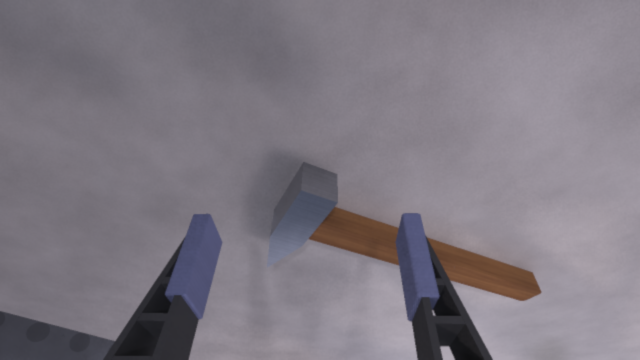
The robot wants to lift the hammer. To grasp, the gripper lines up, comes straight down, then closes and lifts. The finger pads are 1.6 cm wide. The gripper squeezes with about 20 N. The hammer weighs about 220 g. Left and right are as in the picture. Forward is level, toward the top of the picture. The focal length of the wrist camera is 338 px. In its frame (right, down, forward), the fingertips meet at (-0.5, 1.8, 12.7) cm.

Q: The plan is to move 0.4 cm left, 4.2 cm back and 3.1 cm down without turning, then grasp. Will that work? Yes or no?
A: No

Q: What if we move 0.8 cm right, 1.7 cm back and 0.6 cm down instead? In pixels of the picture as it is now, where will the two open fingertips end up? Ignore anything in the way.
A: (248, 241) and (409, 242)

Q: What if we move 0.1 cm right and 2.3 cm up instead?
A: (203, 285) and (410, 286)
